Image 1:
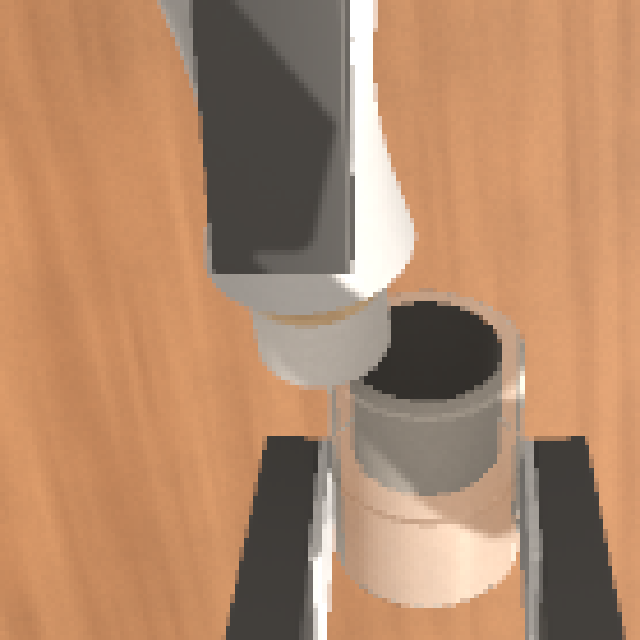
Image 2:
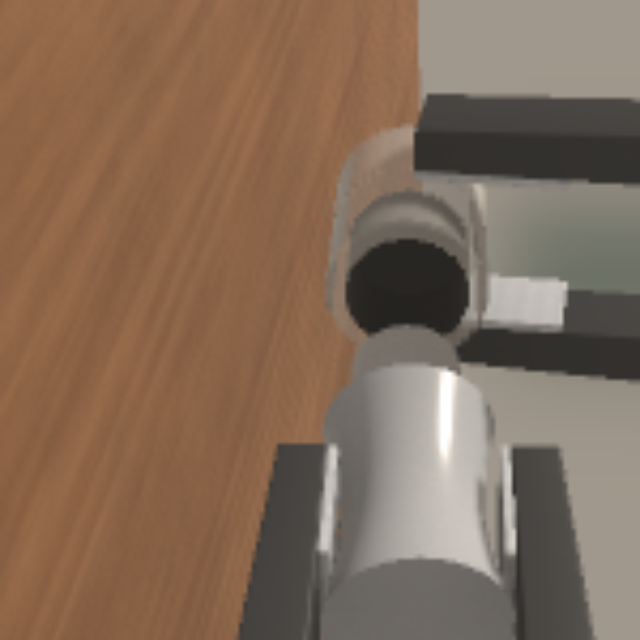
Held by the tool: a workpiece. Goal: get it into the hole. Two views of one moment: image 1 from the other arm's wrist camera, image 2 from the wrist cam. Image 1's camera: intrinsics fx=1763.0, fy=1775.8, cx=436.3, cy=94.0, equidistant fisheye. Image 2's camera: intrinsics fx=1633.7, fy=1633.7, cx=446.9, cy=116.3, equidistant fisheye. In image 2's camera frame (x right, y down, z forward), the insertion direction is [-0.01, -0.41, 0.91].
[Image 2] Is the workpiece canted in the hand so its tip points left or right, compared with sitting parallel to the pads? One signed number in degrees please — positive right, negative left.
-3
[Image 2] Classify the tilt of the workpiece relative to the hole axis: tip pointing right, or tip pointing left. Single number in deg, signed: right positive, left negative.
-3
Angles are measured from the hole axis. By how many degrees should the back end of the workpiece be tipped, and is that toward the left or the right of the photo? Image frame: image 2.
3°, toward the left.
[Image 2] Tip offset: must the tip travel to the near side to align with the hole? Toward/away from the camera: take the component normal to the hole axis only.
Yes
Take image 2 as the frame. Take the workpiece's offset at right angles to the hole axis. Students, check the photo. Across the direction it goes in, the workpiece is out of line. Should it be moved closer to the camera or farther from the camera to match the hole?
Closer
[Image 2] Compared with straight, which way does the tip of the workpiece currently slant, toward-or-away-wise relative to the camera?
Toward the camera
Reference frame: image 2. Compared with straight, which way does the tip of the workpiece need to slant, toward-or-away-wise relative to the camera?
Away from the camera
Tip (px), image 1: (325, 342)
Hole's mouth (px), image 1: (425, 350)
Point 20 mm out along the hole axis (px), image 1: (425, 165)
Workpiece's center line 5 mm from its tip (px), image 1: (318, 300)
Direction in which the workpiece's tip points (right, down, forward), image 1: [0.08, 0.82, 0.56]
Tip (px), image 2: (405, 366)
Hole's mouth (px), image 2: (407, 294)
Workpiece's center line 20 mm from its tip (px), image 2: (411, 485)
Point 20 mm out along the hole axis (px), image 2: (404, 396)
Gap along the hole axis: 0.7 mm
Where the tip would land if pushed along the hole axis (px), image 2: (406, 362)
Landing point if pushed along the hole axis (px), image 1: (325, 348)
